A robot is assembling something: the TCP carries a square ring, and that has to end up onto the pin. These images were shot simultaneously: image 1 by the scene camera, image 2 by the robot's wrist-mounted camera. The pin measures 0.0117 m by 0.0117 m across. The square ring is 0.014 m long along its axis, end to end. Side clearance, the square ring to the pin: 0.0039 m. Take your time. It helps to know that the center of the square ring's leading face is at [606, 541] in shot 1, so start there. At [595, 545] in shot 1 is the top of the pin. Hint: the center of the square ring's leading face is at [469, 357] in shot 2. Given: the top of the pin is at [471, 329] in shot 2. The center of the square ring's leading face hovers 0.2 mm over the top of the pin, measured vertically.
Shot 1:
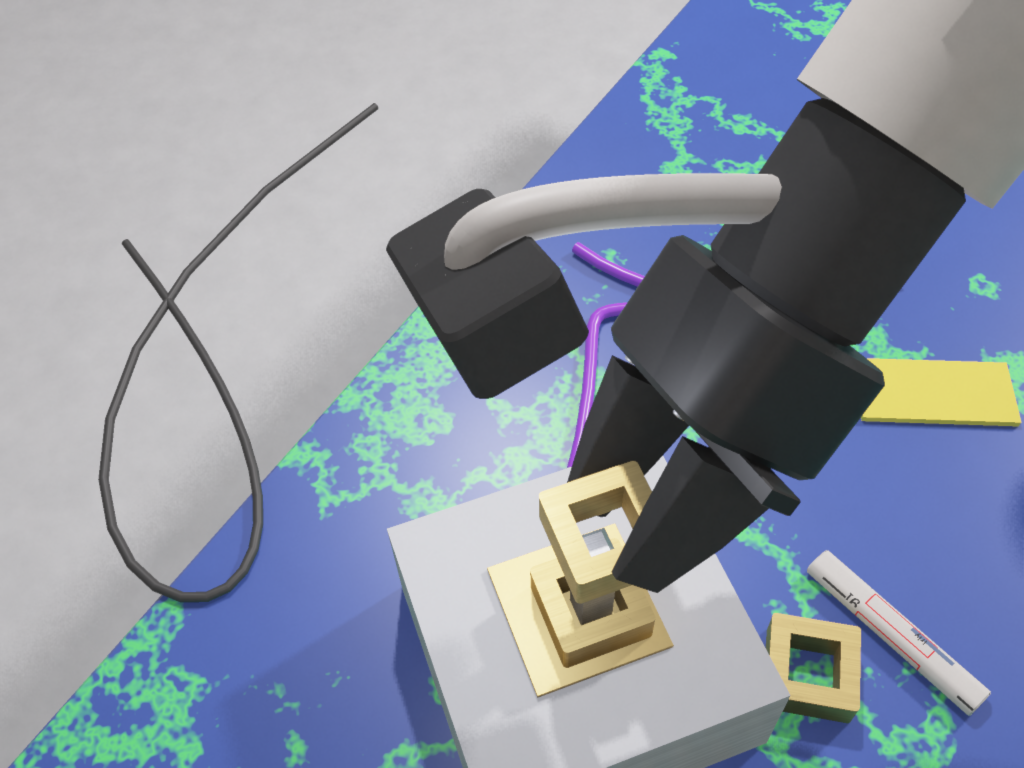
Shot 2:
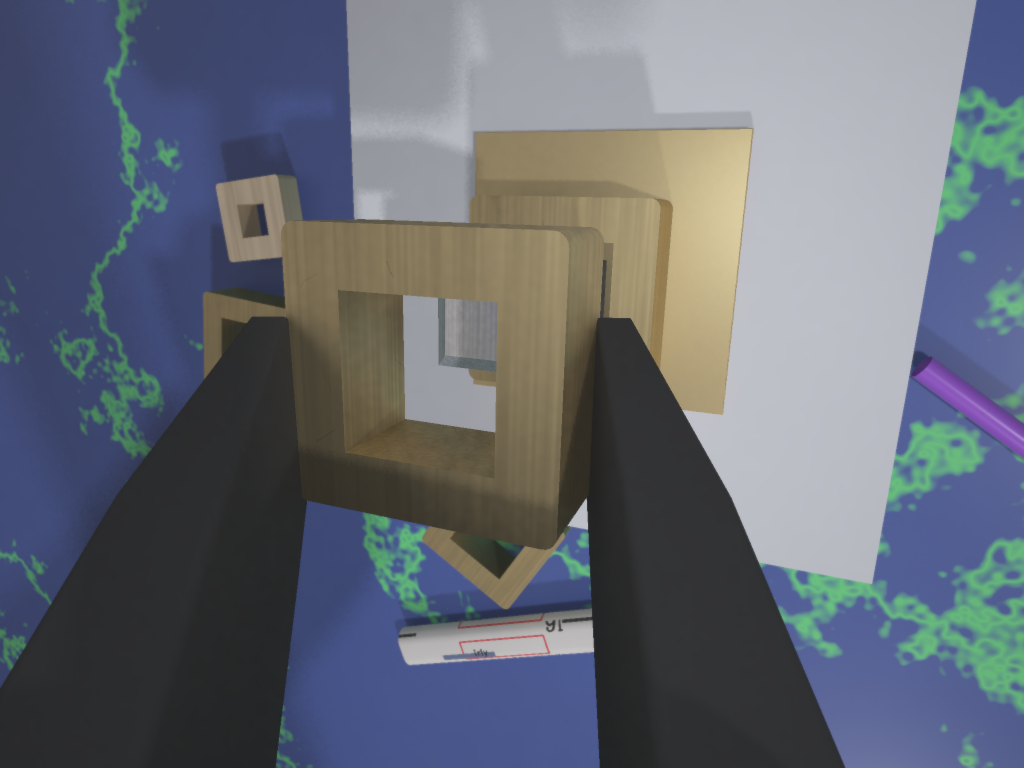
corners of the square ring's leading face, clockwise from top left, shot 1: [537, 514], [633, 482], [677, 569], [577, 605]
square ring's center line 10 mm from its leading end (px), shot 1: [607, 527]
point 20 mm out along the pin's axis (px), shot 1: [597, 515]
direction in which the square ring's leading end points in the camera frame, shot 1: [0.03, 0.58, 0.81]
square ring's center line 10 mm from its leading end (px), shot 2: [433, 374]
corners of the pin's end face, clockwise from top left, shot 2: [444, 297], [499, 301], [498, 361], [444, 355]
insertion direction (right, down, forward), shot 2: [0.36, -0.23, 0.90]
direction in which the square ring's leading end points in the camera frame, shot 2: [0.36, -0.23, 0.90]
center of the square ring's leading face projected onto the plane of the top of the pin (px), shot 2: [469, 357]
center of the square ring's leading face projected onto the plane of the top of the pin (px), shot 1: [606, 541]
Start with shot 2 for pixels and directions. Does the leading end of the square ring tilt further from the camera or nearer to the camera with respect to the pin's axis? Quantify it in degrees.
nearer, 0.1°
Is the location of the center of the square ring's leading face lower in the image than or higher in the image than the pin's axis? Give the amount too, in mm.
lower, 3.3 mm
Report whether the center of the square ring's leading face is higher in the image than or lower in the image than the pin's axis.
lower
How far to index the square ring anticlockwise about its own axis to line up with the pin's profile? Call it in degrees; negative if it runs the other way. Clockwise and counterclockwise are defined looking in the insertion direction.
0.0
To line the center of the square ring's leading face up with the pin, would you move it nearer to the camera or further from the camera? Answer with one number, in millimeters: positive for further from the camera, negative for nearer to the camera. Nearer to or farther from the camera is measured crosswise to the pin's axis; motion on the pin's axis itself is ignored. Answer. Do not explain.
-1.9
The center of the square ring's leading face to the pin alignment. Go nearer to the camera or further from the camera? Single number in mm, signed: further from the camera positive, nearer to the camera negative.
-1.9
